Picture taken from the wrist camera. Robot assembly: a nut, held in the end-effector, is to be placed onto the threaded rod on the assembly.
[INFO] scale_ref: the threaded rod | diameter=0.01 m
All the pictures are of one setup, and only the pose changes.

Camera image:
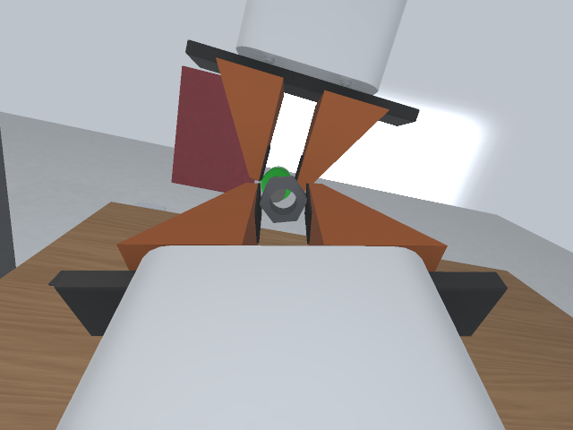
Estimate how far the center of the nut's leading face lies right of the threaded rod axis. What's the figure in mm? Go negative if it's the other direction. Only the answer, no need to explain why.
4
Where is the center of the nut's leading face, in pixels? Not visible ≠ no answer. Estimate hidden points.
[283, 196]

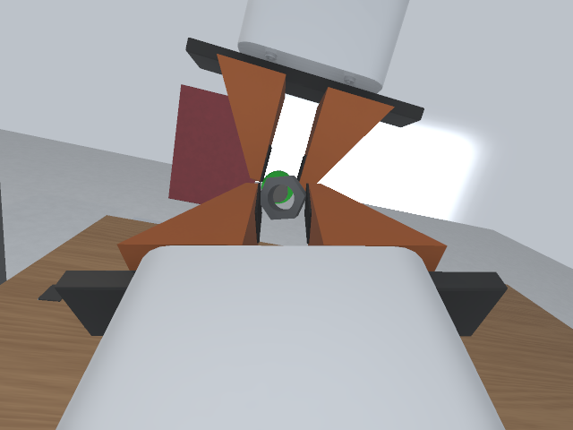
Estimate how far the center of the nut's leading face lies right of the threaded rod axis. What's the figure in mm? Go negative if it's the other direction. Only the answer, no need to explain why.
4
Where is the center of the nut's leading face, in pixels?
[285, 196]
